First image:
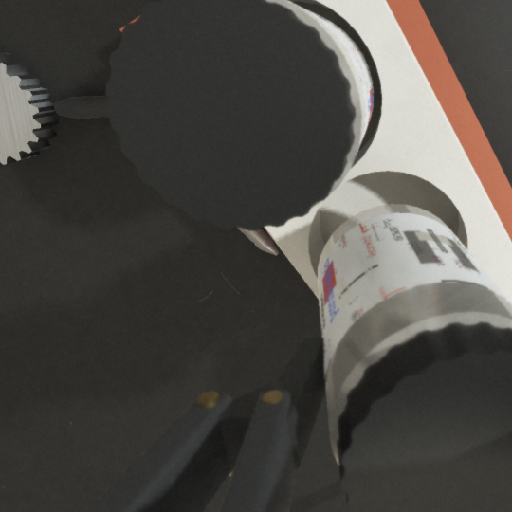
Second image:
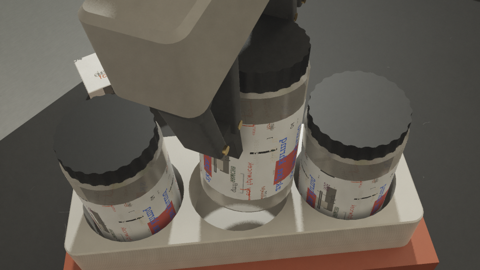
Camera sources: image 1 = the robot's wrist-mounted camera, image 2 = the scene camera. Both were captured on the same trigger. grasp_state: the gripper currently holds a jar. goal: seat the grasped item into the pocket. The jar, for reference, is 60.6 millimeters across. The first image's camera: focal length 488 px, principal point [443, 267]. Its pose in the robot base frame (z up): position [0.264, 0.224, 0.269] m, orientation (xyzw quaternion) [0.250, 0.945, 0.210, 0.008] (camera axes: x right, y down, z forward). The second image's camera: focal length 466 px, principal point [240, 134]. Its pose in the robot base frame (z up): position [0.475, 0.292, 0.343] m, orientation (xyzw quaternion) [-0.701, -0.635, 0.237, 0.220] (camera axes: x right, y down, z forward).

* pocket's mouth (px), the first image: [389, 249]
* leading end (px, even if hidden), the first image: [391, 272]
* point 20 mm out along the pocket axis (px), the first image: [388, 268]
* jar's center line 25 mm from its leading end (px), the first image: [403, 299]
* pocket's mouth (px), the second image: [239, 184]
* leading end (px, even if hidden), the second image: [246, 177]
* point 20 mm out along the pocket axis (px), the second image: [237, 168]
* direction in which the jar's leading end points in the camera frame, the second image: [-0.03, 0.73, 0.69]
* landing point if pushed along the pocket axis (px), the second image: [247, 186]
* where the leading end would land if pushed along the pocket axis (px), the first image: [392, 261]
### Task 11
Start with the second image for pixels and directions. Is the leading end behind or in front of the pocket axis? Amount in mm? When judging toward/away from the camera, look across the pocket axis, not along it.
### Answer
1.9 mm in front
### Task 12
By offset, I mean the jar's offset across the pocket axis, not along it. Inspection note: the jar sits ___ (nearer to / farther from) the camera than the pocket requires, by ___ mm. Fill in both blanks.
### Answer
Nearer to, 1.9 mm
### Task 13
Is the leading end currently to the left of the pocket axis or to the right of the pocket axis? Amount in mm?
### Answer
5.6 mm right
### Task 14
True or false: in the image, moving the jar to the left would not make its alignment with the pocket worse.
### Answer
True
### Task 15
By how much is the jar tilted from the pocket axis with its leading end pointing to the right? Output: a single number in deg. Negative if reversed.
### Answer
-5.1
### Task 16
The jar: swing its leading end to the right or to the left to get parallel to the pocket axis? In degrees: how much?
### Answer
5.1° right
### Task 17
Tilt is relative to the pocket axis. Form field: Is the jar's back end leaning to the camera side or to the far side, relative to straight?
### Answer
The back end leans 8.6° to the far side.
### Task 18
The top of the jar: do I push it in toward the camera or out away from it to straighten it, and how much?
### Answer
In toward the camera, 8.6 degrees
